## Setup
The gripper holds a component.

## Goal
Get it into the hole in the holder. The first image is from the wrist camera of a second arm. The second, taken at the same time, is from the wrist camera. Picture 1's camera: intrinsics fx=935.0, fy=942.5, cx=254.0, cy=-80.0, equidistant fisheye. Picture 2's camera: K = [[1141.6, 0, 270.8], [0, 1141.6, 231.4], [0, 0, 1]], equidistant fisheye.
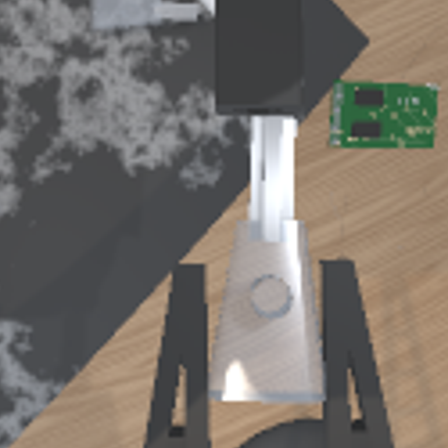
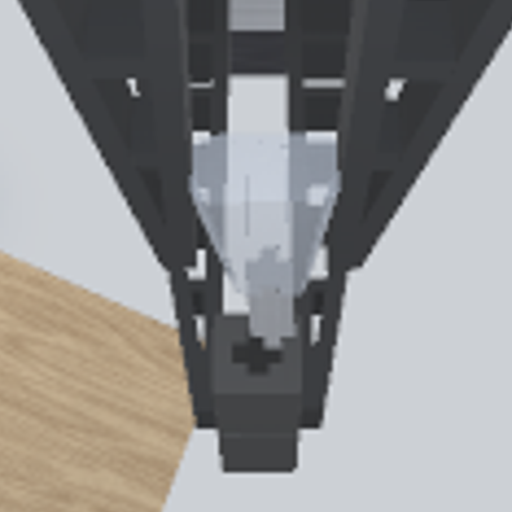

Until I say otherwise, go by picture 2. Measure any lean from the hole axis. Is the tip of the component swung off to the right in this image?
Yes.
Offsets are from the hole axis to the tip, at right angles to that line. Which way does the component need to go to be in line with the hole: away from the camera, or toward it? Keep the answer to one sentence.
It needs to go toward the camera.
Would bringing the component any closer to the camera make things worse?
No
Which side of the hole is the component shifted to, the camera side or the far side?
The far side, 3.0 mm.
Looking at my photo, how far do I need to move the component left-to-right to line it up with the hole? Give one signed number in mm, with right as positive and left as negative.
-2.2 mm
